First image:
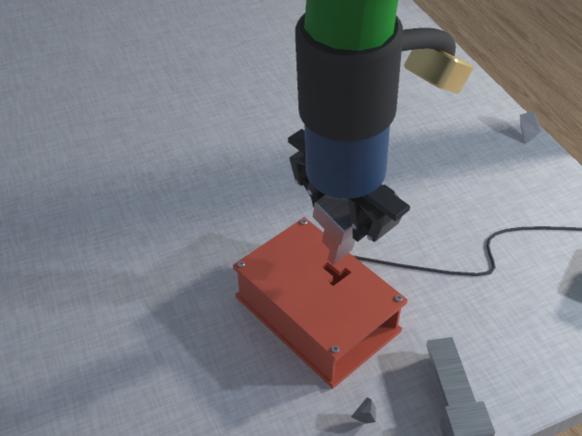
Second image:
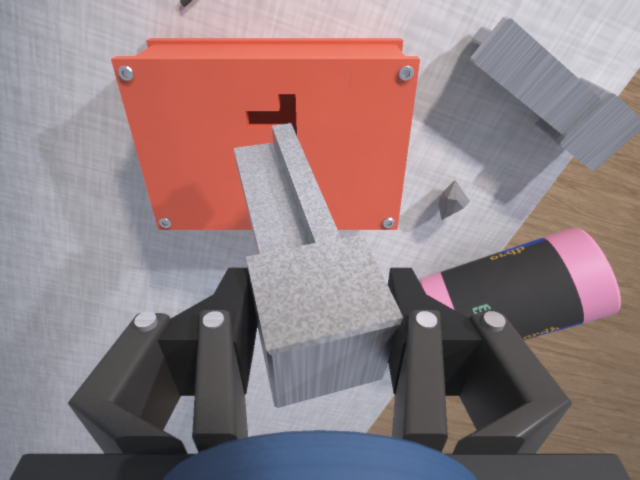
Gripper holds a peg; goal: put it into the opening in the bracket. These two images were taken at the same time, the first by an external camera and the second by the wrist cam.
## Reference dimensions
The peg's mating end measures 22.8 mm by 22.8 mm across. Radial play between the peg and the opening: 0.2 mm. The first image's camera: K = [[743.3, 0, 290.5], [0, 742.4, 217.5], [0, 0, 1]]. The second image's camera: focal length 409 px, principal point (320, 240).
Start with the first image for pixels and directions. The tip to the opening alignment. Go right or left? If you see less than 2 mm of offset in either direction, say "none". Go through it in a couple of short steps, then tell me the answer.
Tip at (333, 248), opening at (333, 271)
Gap along the axis ≈ 32.7 mm
Pushed straight in, it lands at (332, 272)
Its miss has a component of 1.1 px left
Scale that way ≈ 1.12 px/mm
Offset = 1.1 / 1.12 = 1.0 mm
Final answer: none
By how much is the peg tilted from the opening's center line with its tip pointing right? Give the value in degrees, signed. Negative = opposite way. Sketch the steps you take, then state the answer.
Tip at (333, 248)
50 mm back along its center line: (339, 226)
If it were straight, that would be at (336, 208)
The difference has a component of 4.0 px right
At about 1.24 px/mm, that's 4.0 / 1.24 = 3.2 mm
Its rear end leans asin(3.2 / 50) = 4° that way, so its tip points left
Final answer: -4
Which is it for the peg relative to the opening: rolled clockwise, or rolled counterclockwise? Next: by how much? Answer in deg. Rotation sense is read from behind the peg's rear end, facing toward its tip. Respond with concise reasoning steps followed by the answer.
Across its tip, its midline runs from (325, 240) to (342, 257)
Matched to the opening, that would run from (325, 240) to (342, 257)
So it's rolled about 0°
Final answer: 0 degrees
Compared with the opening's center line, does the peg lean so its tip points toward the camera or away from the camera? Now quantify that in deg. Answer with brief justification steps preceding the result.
If it were straight, the peg would be seen about 41° from end-on
It's seen about 21° from end-on
Its rear end leans 41 - 21 = 20° toward the camera, so its tip points away from the camera
Final answer: 20 degrees away
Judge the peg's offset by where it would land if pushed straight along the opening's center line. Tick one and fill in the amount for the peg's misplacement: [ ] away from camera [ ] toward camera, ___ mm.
Toward camera, 0.8 mm
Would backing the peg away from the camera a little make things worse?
No
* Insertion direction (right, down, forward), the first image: [0.00, 0.68, 0.73]
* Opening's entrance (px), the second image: (271, 119)
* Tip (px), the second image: (263, 150)
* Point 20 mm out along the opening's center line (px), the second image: (266, 135)
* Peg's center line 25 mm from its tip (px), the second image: (276, 190)
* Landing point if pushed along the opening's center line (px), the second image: (271, 122)
